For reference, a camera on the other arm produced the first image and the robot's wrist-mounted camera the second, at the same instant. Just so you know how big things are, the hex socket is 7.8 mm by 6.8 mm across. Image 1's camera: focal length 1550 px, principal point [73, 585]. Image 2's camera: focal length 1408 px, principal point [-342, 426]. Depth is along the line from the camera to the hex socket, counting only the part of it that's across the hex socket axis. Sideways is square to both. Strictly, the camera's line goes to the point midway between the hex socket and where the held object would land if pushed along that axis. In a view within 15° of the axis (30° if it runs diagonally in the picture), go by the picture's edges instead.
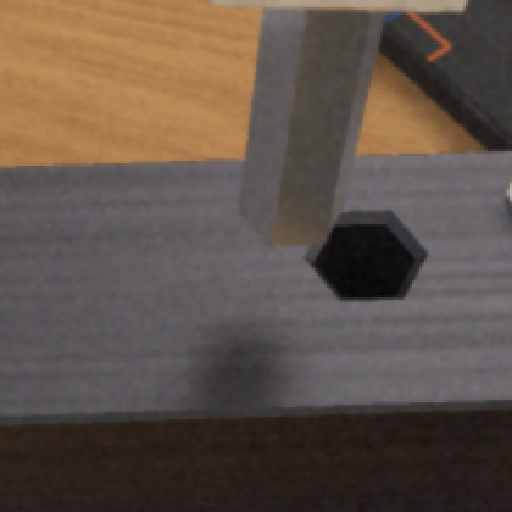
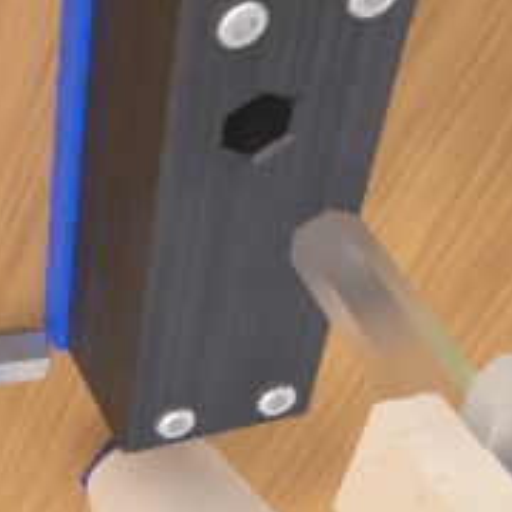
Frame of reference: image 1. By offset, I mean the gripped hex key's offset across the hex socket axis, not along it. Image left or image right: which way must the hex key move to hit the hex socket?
Image right
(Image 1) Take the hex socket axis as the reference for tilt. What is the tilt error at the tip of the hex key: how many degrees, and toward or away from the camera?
2.2° toward the camera
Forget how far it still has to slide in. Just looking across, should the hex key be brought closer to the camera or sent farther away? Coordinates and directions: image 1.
farther away
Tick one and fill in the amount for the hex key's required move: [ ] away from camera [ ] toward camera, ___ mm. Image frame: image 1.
Away from camera, 4.8 mm
